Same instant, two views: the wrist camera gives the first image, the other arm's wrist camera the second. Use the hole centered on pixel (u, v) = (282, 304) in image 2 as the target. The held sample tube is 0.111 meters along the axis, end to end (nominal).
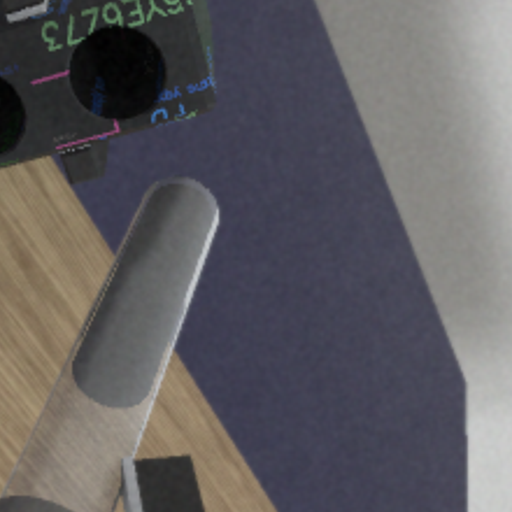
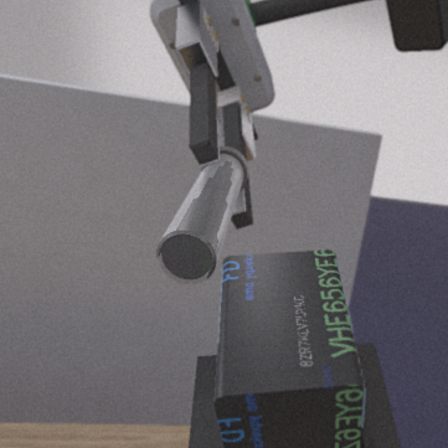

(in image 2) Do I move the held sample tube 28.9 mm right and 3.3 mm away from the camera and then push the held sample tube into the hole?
No. Tilt the held sample tube's tail end 5 deg left and 11 deg toward the camera, pivoting on its tip. Then make that move, and slide it straight in.
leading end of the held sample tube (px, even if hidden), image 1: (181, 209)
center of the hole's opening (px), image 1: (116, 75)
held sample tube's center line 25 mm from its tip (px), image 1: (156, 269)
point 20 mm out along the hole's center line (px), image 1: (111, 114)
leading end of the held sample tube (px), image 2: (186, 259)
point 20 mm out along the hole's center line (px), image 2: (279, 265)
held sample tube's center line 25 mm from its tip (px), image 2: (198, 230)
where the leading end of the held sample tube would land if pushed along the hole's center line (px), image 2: (181, 291)
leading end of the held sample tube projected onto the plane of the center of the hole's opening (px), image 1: (181, 176)

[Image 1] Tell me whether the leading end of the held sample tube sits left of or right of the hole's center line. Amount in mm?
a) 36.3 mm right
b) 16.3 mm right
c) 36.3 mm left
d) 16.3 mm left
b

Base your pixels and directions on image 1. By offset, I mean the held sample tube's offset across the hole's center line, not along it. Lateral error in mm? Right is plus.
16.3 mm

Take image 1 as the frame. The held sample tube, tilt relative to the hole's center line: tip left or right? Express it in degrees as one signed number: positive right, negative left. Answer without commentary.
12

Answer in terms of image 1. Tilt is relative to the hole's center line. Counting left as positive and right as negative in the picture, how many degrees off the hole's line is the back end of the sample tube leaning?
12°

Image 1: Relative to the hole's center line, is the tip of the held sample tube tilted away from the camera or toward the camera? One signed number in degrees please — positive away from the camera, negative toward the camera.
-1
